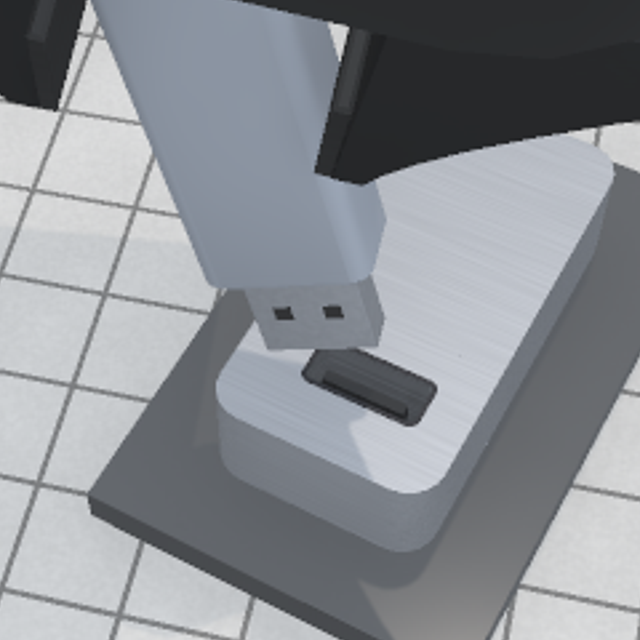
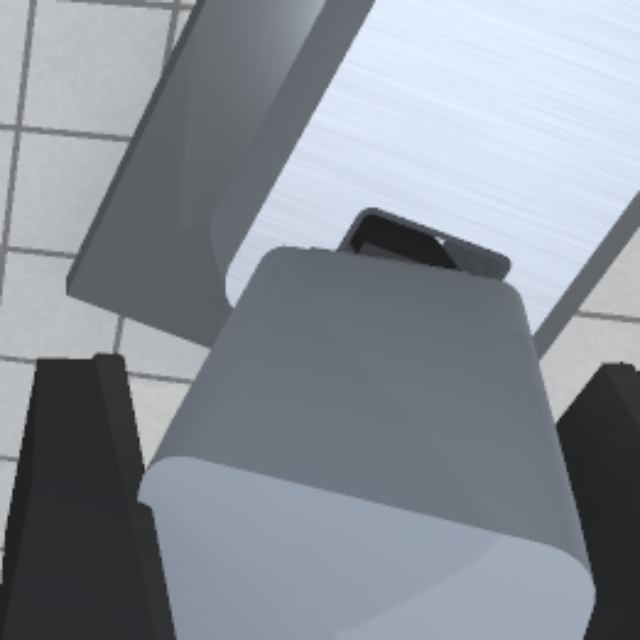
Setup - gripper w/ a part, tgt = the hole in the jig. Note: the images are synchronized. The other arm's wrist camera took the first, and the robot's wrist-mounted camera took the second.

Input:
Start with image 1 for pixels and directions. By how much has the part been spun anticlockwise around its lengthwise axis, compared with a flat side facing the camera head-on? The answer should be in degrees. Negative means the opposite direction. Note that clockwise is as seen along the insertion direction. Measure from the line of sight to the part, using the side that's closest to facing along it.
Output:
-25
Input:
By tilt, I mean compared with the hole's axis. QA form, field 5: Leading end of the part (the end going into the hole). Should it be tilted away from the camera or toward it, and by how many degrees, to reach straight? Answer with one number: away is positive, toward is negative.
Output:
10°
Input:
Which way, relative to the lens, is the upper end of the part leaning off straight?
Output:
Away from the lens
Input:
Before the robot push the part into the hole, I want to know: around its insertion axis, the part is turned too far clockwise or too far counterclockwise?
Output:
Too far counterclockwise
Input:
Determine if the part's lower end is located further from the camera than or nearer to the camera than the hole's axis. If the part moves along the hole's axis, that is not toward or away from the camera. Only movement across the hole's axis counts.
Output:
Further
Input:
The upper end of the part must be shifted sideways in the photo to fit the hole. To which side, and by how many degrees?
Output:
Right, 15°
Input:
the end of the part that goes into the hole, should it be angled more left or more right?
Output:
left
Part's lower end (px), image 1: (326, 334)
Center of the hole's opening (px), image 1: (369, 381)
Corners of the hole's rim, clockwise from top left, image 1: (327, 340), (434, 387), (412, 424), (304, 375)
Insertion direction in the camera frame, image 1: [0.07, 0.53, 0.85]
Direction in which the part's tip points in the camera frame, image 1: [0.31, 0.65, 0.69]
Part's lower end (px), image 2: (381, 284)
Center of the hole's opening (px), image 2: (420, 262)
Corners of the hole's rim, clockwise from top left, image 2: (367, 211), (506, 263), (472, 312), (336, 262)
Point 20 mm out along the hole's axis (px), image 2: (498, 375)
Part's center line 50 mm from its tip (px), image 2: (337, 584)
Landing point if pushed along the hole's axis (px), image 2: (363, 252)
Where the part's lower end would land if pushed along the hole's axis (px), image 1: (325, 369)
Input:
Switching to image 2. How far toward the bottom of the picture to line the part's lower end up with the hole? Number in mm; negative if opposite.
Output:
1
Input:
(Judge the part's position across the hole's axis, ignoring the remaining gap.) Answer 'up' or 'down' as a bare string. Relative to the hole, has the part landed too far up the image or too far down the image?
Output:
up
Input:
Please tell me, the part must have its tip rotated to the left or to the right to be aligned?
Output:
To the left.
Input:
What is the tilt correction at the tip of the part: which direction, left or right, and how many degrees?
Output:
Left, 16°
